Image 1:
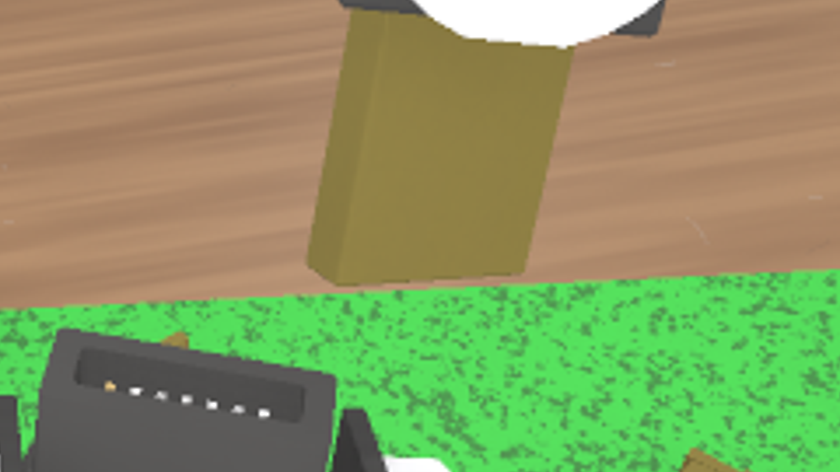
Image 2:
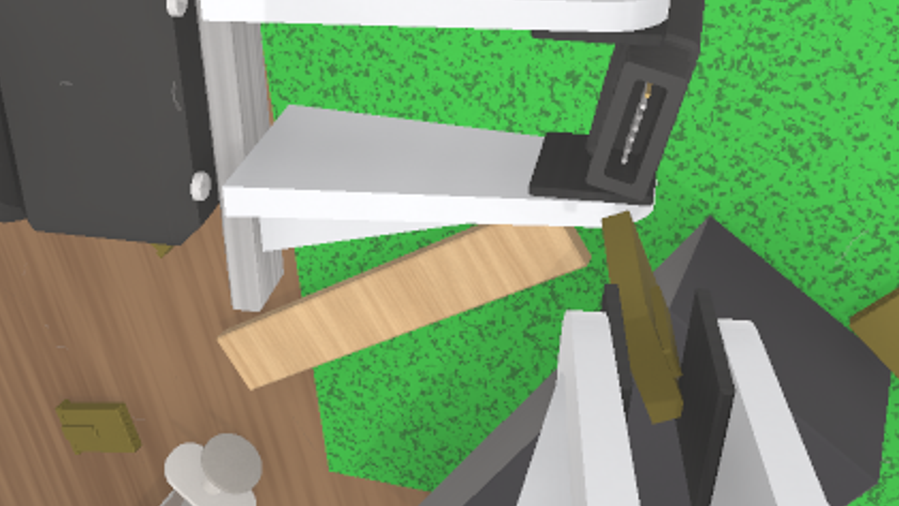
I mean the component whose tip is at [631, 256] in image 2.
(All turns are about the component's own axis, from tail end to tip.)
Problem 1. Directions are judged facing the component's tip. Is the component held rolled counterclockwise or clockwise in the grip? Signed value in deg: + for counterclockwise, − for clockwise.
-24
